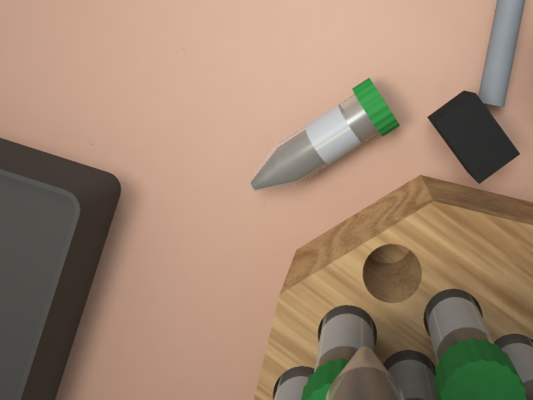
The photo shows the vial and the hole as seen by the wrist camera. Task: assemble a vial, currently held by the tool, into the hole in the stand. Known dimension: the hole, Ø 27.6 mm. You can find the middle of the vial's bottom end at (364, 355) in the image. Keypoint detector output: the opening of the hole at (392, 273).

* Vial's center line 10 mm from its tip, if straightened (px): (364, 376)
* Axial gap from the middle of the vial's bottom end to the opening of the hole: 40.9 mm
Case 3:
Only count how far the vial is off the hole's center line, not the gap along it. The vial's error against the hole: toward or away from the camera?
Away
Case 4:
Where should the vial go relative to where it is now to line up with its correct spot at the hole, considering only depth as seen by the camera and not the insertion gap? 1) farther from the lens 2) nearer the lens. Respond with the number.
2
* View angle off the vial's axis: 36°
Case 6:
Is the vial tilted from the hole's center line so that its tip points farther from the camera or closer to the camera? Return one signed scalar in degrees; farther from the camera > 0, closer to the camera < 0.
0
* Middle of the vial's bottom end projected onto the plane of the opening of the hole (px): (364, 291)
